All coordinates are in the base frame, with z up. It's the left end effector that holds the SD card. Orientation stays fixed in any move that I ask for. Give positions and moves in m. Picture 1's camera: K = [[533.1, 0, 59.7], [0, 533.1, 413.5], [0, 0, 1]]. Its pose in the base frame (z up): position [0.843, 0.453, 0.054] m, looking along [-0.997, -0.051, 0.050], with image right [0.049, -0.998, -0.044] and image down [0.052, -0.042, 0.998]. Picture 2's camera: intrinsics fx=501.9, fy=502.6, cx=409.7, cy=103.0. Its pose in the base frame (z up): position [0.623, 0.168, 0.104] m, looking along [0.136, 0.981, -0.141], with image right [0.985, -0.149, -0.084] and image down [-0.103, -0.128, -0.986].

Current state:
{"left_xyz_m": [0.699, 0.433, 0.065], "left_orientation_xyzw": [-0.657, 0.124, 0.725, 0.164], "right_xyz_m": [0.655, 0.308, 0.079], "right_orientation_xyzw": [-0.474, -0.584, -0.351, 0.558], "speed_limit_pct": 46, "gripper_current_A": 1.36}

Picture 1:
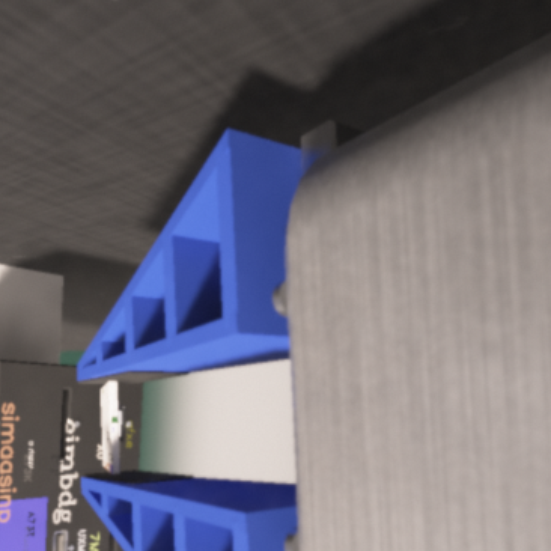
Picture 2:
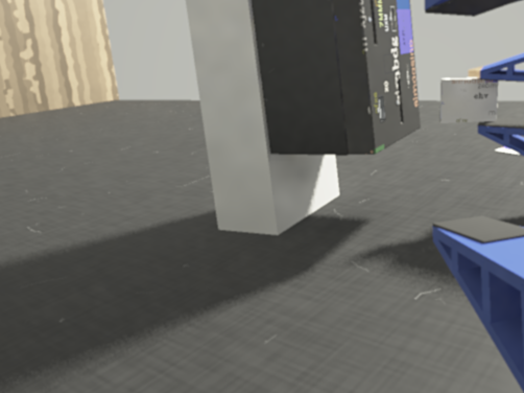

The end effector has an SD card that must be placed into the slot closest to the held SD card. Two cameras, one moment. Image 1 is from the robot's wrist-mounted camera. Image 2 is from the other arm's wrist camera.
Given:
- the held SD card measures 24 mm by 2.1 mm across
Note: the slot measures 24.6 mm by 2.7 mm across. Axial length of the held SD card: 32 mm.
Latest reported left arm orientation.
[-0.657, 0.124, 0.725, 0.164]
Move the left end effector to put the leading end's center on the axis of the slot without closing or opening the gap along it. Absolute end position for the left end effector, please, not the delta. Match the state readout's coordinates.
[0.699, 0.432, 0.066]
